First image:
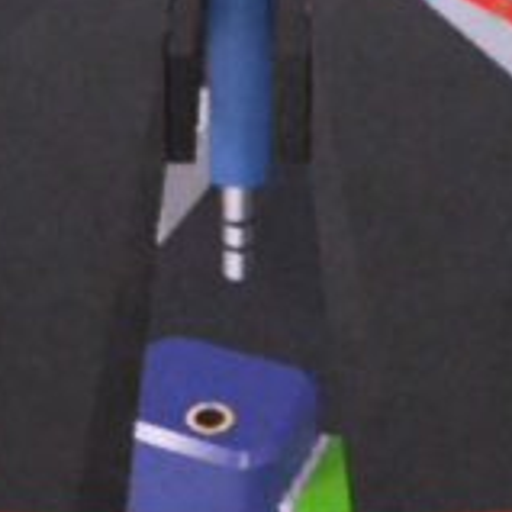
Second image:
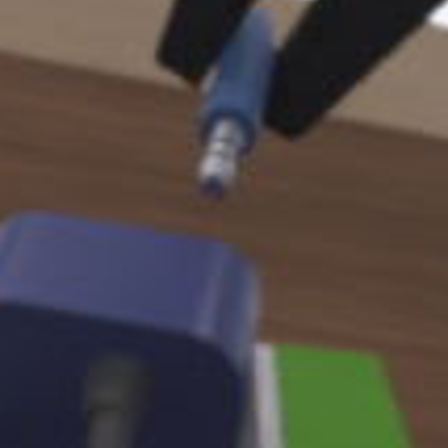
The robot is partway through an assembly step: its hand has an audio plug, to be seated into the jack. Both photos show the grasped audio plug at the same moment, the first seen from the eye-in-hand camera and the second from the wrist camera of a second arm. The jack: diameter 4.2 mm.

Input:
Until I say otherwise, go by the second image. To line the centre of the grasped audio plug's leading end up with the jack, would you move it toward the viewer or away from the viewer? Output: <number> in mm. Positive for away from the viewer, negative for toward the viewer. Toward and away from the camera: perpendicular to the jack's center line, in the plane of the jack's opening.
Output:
-1

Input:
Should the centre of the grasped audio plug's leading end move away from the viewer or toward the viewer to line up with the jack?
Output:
Toward
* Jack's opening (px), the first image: (209, 417)
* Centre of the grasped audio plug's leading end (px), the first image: (238, 274)
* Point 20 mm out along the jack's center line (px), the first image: (207, 297)
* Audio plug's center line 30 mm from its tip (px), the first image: (238, 45)
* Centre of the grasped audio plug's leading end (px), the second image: (213, 186)
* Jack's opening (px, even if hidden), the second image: (151, 278)
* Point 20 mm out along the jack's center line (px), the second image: (179, 185)
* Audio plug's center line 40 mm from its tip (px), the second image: (249, 49)
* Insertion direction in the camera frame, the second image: [-0.28, 0.37, -0.89]
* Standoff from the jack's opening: 24 mm
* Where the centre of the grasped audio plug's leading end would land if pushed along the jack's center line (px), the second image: (184, 297)
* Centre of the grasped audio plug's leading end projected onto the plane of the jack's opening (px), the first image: (238, 418)
